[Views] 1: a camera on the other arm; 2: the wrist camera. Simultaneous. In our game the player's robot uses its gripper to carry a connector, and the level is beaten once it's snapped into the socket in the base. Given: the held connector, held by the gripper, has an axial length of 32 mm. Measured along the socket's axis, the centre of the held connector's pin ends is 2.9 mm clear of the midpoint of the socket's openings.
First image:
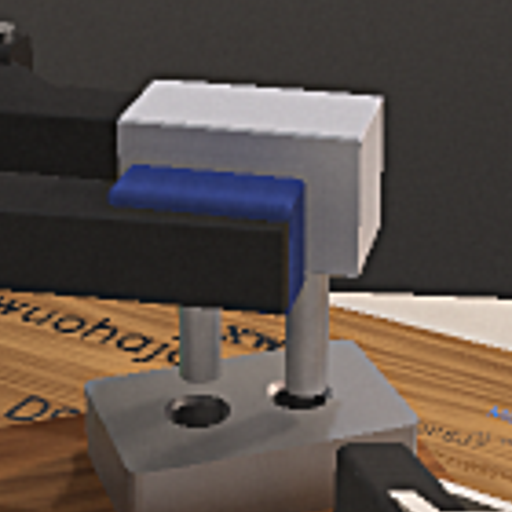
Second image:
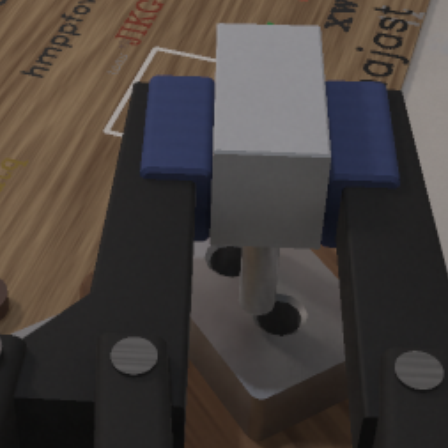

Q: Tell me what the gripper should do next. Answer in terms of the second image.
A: Turn the connector 33.1° counterclockwise, as seen from its top. Then slide it straight in.
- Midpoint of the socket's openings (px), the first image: (248, 401)
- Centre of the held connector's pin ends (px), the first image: (252, 379)
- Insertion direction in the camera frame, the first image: [0.06, 0.90, 0.44]
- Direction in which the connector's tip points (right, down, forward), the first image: [0.06, 0.90, 0.44]
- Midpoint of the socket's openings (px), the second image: (254, 285)
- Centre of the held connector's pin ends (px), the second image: (256, 268)
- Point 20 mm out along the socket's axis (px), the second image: (262, 178)
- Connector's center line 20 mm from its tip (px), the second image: (264, 158)
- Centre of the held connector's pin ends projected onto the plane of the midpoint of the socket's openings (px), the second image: (255, 283)
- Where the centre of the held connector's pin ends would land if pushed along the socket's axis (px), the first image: (252, 402)
